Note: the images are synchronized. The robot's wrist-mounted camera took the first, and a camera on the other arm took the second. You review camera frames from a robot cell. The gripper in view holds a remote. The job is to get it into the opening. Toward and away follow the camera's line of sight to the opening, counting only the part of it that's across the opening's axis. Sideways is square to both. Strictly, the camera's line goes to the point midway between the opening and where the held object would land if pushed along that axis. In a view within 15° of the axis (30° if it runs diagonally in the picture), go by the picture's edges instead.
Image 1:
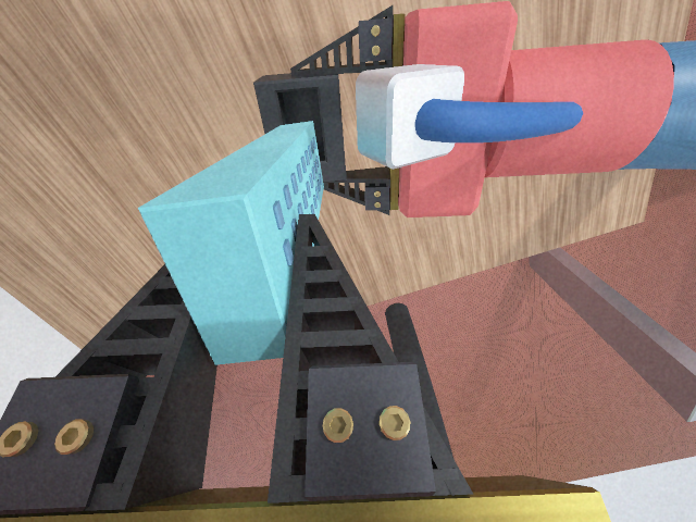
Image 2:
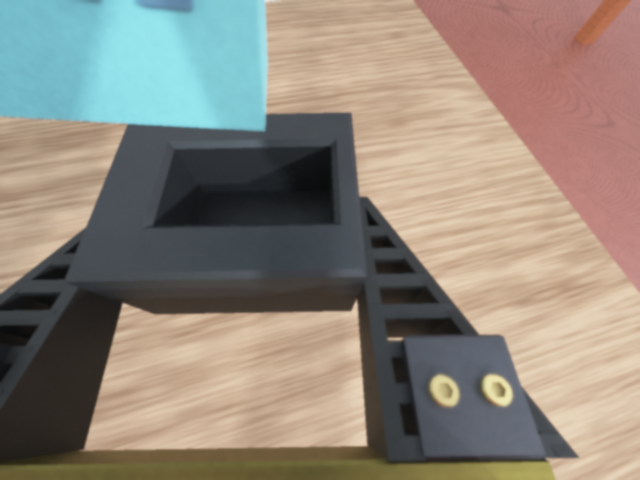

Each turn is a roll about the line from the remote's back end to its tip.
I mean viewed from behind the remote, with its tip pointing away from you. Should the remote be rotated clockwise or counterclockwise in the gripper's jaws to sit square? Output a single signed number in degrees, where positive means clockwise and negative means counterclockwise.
5
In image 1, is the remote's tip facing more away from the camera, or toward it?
Away
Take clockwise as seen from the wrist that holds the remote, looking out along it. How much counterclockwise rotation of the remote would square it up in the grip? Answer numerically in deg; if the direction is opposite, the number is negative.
-5
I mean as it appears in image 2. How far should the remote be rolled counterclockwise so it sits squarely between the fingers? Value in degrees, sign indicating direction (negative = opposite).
-5
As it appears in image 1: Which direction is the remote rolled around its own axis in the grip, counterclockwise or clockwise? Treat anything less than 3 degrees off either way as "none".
Counterclockwise
